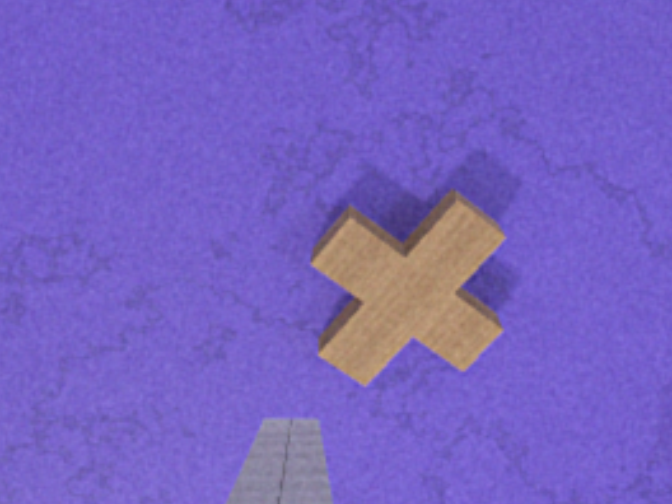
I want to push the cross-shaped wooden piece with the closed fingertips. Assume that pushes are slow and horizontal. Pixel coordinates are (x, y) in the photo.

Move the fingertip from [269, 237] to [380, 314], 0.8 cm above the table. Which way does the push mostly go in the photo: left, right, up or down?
right

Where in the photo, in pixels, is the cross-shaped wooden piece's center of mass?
[407, 289]

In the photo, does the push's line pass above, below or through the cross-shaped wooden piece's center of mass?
Below it

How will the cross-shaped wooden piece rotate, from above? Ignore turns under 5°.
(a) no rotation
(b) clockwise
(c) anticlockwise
c
